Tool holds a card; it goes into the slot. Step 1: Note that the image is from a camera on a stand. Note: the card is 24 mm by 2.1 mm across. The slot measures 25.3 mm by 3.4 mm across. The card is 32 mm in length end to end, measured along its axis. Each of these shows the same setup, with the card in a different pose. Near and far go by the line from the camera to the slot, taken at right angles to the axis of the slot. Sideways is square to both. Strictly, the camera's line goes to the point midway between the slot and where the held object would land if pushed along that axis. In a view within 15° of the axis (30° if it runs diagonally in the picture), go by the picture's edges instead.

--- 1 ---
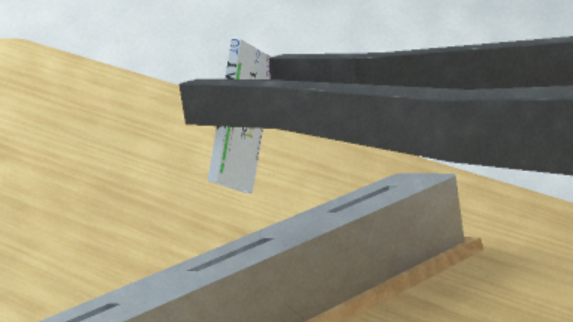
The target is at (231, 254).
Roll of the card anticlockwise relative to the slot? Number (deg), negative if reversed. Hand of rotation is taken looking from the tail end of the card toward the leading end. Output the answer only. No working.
+23

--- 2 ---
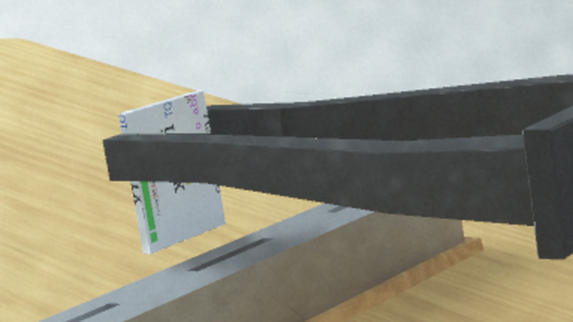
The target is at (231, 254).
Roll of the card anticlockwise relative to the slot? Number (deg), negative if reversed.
0

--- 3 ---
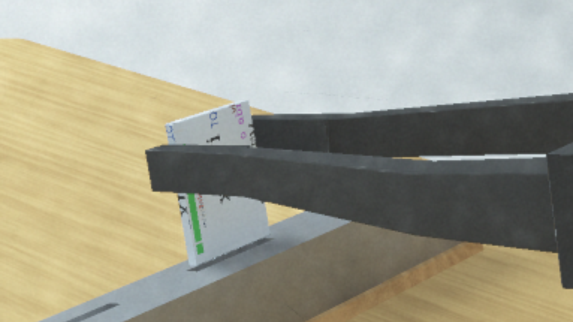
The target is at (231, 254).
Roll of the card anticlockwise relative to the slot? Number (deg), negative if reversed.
0

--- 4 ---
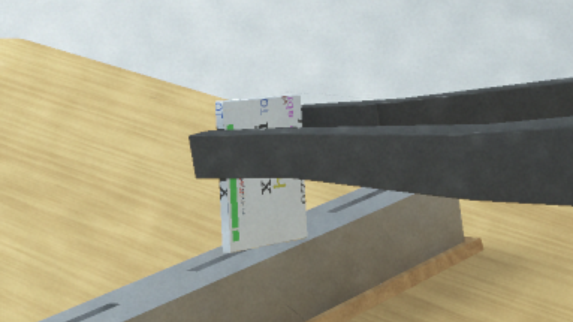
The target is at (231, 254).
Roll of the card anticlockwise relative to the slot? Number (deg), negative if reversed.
0
